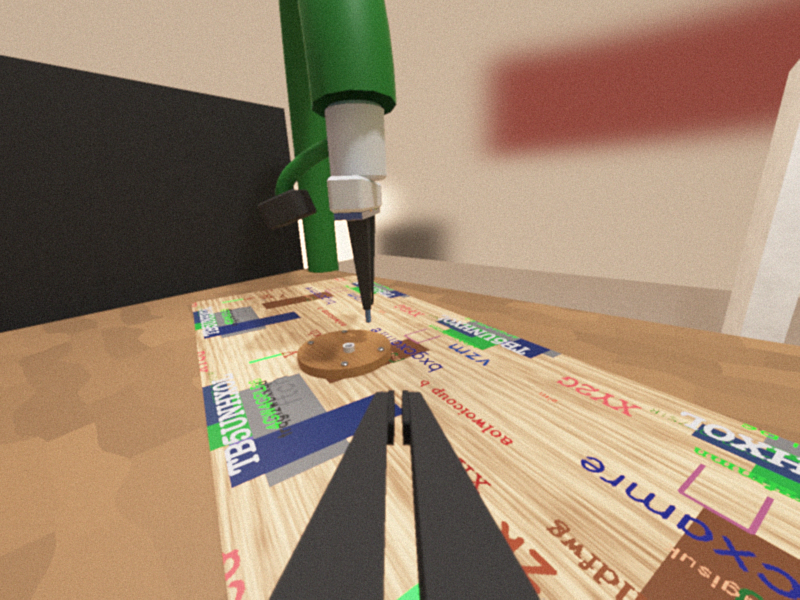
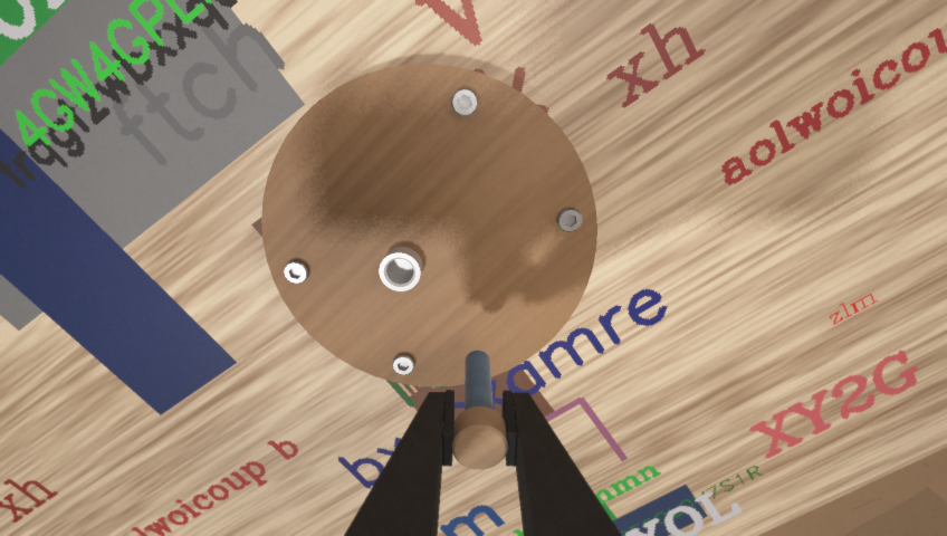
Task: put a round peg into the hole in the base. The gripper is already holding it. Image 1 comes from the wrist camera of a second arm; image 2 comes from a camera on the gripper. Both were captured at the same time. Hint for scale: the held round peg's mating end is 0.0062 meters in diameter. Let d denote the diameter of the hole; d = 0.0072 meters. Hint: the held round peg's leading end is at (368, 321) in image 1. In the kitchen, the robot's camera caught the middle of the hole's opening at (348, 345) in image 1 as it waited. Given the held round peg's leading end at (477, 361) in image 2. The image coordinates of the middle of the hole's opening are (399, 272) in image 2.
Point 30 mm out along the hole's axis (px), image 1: (345, 316)
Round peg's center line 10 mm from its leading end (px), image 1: (367, 312)
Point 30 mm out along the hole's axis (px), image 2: (378, 323)
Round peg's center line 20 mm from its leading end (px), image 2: (478, 412)
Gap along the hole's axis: 15.8 mm
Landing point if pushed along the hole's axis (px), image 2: (476, 331)
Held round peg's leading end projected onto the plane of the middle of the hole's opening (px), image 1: (369, 336)
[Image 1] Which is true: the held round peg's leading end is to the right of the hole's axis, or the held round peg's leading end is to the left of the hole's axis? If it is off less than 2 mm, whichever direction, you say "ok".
Right
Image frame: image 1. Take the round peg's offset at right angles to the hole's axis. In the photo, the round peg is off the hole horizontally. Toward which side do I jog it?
The left side
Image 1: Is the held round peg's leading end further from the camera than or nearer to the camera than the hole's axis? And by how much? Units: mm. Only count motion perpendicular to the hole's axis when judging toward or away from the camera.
17.0 mm further
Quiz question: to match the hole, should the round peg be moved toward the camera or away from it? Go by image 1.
Toward it
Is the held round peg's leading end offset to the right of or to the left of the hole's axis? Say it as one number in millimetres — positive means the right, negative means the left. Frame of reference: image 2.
+23.4
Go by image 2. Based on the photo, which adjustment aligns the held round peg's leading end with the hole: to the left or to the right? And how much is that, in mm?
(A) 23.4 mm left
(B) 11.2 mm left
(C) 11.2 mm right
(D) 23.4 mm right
A
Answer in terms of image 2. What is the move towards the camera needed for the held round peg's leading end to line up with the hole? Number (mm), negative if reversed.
+14.1
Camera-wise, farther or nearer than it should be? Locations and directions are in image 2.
Farther
